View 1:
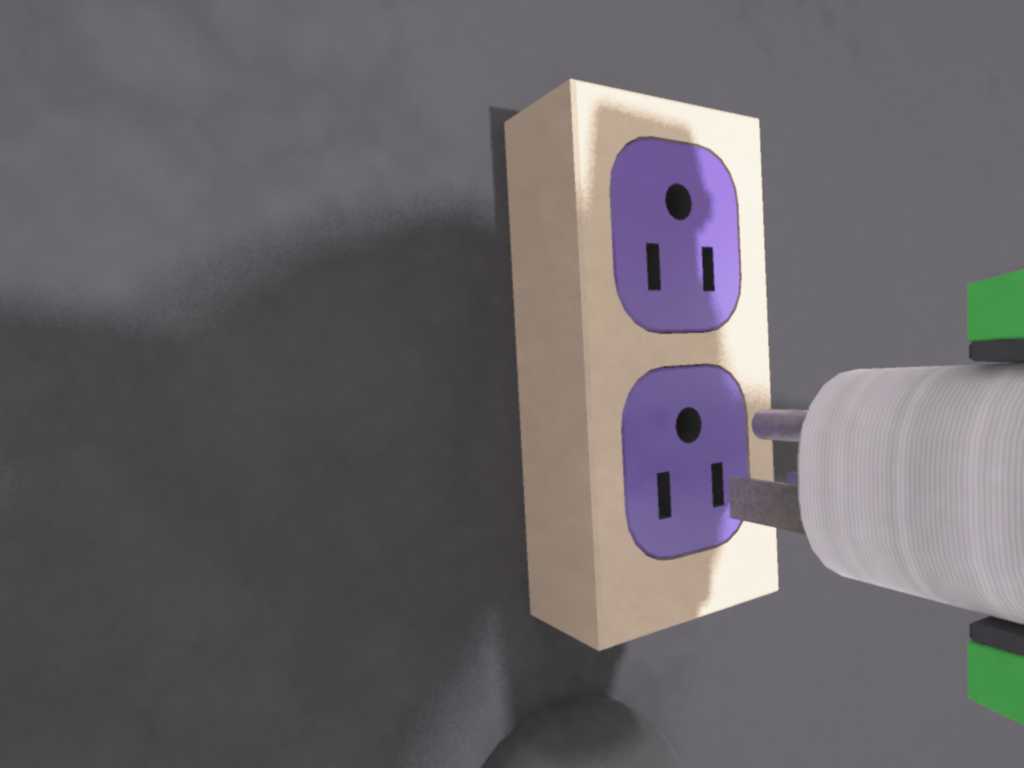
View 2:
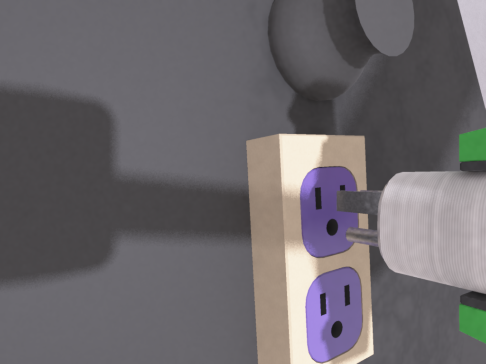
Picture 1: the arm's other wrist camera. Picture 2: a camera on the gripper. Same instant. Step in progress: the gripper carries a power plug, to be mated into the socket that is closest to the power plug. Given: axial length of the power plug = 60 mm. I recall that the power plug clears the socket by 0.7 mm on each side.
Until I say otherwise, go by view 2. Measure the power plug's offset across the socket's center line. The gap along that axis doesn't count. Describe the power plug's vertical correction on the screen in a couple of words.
Move it up
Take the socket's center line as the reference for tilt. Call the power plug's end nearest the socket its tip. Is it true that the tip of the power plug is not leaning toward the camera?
No
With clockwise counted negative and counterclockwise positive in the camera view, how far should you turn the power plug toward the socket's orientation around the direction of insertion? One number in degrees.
+4°
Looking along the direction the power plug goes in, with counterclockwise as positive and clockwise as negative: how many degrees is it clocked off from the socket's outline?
-4°
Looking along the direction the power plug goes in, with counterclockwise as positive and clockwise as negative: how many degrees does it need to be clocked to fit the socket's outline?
4°
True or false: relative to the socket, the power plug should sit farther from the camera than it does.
True
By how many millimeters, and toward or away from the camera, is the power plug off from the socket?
4 mm toward the camera.
